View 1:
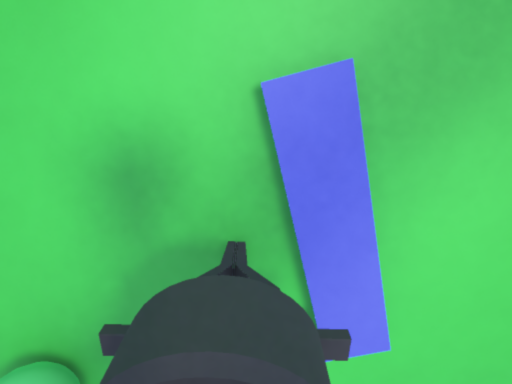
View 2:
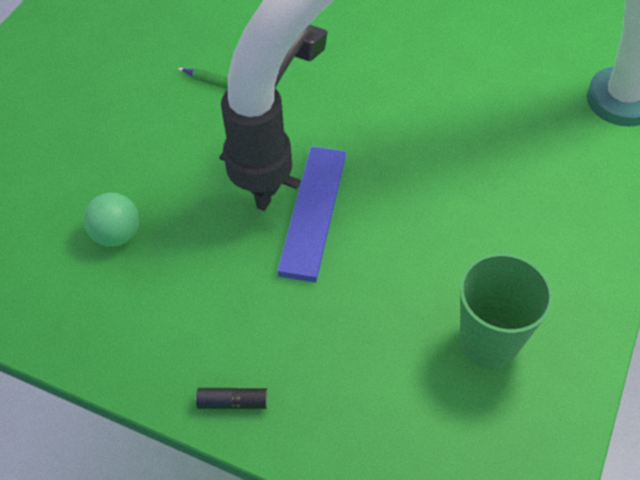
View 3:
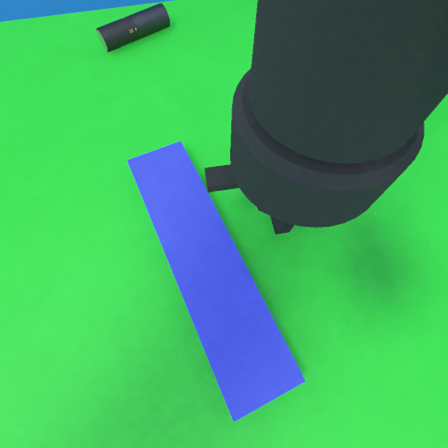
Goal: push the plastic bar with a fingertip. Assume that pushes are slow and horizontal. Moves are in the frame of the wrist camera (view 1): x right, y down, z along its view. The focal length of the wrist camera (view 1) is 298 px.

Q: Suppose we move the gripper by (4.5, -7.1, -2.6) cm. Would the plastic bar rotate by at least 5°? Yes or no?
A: Yes
